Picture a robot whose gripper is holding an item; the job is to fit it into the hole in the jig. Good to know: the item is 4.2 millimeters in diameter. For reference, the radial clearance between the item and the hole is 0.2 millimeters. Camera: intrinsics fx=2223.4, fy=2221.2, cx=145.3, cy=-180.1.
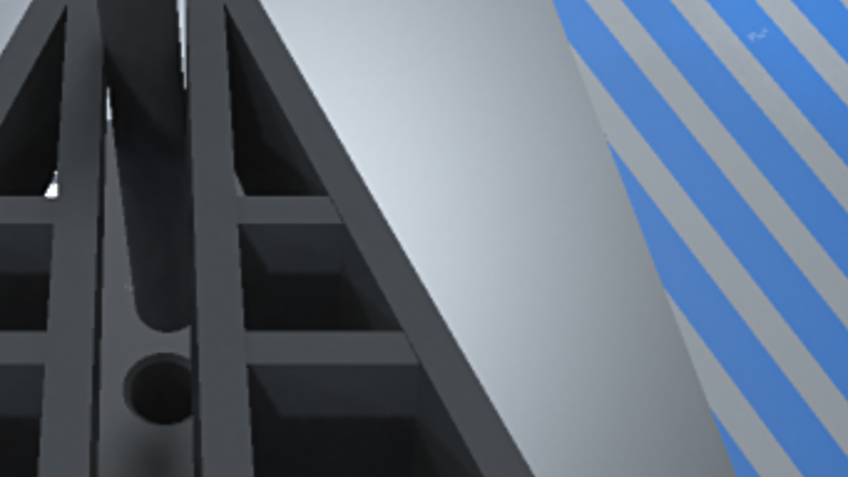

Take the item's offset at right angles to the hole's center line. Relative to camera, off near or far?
Far
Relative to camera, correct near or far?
Near
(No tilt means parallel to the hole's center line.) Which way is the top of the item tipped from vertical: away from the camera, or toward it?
toward
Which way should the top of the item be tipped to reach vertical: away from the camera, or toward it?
away
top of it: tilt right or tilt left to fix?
right
